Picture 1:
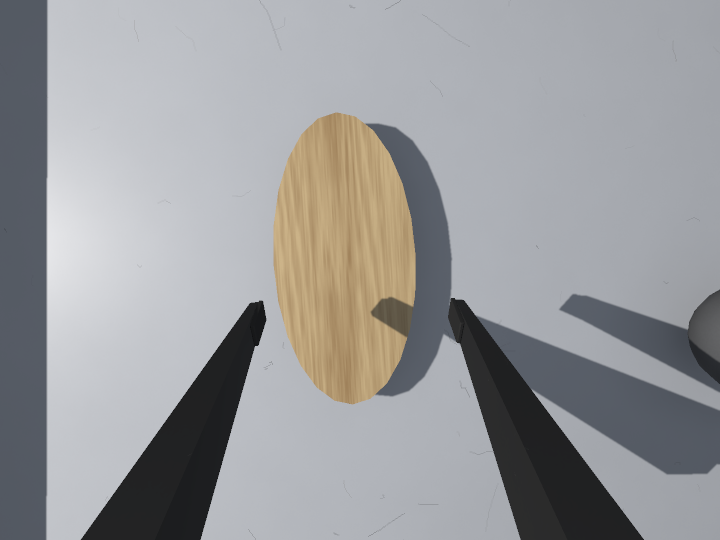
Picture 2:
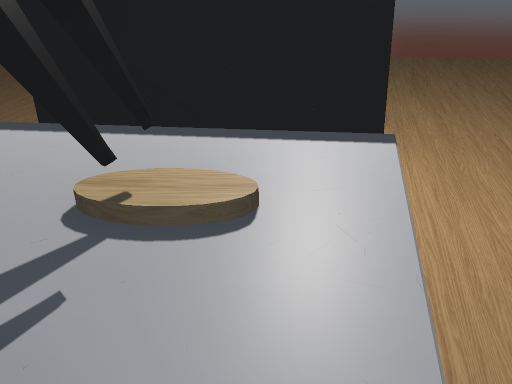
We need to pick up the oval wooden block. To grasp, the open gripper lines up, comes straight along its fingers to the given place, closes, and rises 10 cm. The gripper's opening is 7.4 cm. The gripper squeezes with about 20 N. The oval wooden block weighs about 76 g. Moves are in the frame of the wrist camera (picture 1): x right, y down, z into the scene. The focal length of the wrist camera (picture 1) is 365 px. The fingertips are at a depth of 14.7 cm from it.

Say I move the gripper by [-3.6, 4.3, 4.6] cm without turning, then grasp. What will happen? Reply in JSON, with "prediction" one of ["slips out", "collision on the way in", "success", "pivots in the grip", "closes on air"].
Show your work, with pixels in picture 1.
Open fingertips: [218, 382] and [359, 380]
Their height above the table: 0.8 cm
Way in: a finger hits the oval wooden block at [360, 401].
Answer: {"prediction": "collision on the way in"}

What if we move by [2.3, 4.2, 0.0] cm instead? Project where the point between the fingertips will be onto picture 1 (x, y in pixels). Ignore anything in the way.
[414, 412]
